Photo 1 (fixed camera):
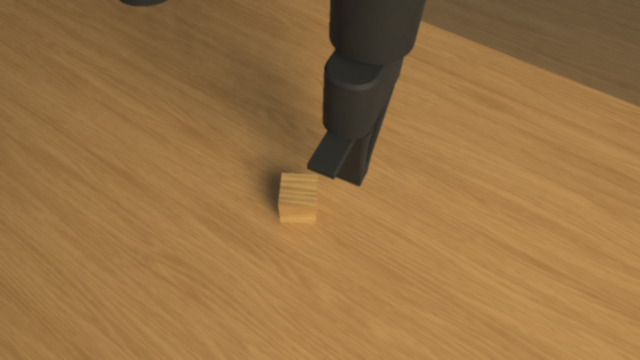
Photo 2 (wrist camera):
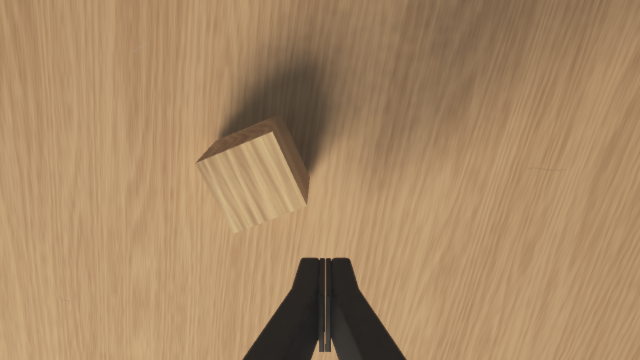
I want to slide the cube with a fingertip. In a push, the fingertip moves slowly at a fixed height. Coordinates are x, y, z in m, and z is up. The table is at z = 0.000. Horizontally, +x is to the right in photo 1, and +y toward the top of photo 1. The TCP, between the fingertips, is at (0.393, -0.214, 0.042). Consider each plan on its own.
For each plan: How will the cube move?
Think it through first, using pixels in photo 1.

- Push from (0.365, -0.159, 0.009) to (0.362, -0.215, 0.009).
Center of mass: (298, 198)
Path: (317, 145) to (313, 194)
Looking along the push, its line passes 0.013 m left of the center of mass.
Pushing on the left turns it clockwise.
Answer: It slides, and turns clockwise by about 30° (seen from above).

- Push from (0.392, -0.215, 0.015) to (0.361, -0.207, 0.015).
Center of mass: (298, 198)
Path: (347, 191) to (312, 184)
Looking along the push, its line passes 0.018 m right of the center of mass.
Pushing on the right turns it counterclockwise.
Answer: It slides, and turns counterclockwise by about 35° (seen from above).

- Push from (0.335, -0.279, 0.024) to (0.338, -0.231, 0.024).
Center of mass: (298, 198)
Path: (278, 254) to (284, 201)
Looking along the push, its line passes 0.011 m left of the center of mass.
Pushing on the left turns it clockwise.
Answer: It slides, and turns clockwise by about 25° (seen from above).

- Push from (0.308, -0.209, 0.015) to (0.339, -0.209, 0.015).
Center of mass: (298, 198)
Path: (253, 184) to (287, 184)
Looking along the push, its line passes 0.014 m left of the center of mass.
Pushing on the left turns it clockwise.
Answer: It slides, and turns clockwise by about 30° (seen from above).

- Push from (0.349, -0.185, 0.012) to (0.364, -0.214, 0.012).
Center of mass: (298, 198)
Path: (300, 166) to (316, 192)
Looking along the push, its line passes 0.018 m left of the center of mass.
Pushing on the left turns it clockwise.
Answer: It slides, and turns clockwise by about 25° (seen from above).
